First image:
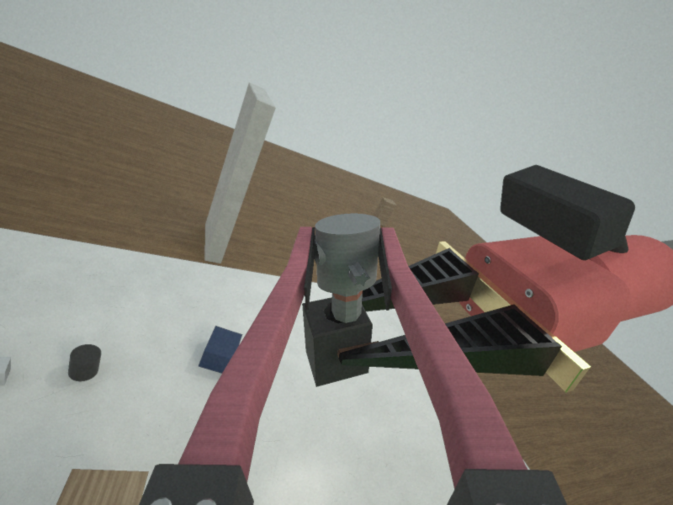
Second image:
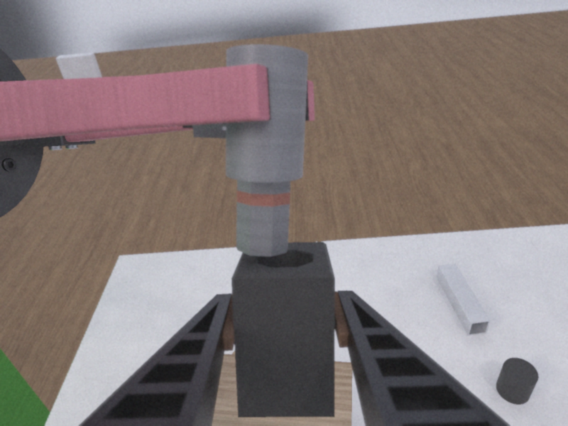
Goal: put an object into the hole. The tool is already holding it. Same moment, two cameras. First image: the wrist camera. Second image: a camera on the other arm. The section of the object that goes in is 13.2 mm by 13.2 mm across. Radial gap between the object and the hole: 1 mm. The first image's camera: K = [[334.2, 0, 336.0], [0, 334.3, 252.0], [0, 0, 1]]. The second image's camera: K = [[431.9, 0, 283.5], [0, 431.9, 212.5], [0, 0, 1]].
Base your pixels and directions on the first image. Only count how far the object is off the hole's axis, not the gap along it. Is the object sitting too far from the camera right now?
No
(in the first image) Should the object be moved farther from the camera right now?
Yes
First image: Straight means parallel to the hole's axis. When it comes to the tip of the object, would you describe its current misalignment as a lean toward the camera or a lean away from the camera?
Toward
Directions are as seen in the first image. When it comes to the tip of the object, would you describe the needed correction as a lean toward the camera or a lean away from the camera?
Away
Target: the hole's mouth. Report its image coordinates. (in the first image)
[339, 311]
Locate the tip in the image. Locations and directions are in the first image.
[346, 313]
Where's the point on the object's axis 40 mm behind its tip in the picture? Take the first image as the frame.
[347, 241]
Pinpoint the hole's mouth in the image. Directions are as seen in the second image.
[284, 257]
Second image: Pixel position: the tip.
[262, 248]
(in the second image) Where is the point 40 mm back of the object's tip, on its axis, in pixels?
[266, 90]
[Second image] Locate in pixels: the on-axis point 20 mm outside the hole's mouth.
[282, 183]
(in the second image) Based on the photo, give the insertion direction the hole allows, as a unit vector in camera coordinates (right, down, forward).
[0.02, 0.98, 0.20]
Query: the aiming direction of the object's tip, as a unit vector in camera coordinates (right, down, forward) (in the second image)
[-0.04, 0.98, 0.21]
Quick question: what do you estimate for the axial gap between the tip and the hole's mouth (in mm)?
3.2 mm
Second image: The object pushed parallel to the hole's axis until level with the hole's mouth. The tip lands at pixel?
[263, 260]
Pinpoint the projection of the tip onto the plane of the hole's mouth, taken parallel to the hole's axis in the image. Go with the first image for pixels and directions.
[346, 318]
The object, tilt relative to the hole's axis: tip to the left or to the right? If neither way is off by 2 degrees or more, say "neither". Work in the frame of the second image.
left
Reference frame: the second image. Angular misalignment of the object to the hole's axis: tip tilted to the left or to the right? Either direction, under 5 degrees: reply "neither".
neither
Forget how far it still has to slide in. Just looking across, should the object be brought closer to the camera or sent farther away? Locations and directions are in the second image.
farther away
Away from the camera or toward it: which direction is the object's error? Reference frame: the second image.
Toward the camera.
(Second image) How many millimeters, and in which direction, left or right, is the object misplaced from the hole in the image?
5.7 mm, left
